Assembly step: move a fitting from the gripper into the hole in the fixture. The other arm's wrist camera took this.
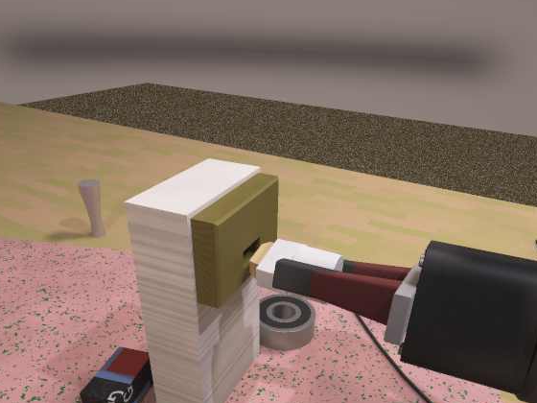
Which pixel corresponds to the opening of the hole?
(251, 253)
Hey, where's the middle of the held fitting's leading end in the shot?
(256, 258)
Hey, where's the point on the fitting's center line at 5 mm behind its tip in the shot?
(265, 260)
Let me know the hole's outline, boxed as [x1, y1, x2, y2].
[243, 236, 259, 270]
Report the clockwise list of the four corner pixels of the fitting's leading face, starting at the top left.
(261, 244), (262, 256), (250, 272), (249, 260)
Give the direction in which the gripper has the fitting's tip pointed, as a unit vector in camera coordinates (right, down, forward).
[-0.92, -0.26, 0.29]
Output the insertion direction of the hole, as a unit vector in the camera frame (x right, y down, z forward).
[-0.92, -0.23, 0.32]
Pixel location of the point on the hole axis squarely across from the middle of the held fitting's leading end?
(256, 254)
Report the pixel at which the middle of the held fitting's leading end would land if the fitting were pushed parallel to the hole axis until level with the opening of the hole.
(250, 256)
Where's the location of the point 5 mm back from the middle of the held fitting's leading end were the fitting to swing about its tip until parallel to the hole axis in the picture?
(265, 260)
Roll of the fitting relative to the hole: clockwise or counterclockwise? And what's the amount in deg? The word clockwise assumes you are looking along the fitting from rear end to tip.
counterclockwise, 10°
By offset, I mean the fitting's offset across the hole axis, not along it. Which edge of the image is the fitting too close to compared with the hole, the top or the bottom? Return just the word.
bottom
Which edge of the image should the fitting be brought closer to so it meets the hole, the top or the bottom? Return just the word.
top
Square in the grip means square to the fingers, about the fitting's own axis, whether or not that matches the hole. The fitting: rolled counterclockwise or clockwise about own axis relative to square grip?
counterclockwise
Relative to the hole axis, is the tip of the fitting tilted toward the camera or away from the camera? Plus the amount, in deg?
toward, 2°
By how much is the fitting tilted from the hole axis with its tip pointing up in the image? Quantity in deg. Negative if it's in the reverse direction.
2
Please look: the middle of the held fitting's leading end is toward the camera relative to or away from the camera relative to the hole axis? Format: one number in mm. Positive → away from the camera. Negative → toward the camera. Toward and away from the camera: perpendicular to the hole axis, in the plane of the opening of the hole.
0.1
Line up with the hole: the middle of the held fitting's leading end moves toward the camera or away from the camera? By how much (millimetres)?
toward, 0.1 mm
